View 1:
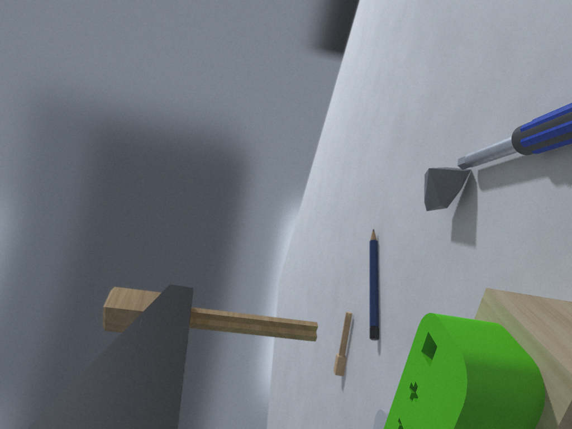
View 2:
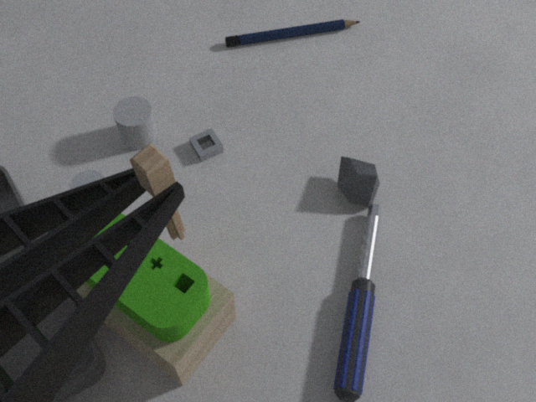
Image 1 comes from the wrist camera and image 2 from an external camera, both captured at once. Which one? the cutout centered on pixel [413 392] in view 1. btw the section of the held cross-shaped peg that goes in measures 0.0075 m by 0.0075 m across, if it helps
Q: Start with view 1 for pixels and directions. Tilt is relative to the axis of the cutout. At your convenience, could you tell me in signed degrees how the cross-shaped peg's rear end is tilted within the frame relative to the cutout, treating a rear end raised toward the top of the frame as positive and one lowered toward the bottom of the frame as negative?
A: -2°

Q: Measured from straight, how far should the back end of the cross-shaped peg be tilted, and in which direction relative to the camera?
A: 5°, away from the camera

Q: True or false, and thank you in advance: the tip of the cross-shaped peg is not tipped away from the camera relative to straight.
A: False

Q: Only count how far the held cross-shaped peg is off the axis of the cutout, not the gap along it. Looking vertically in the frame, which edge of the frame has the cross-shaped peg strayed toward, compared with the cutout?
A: The top edge
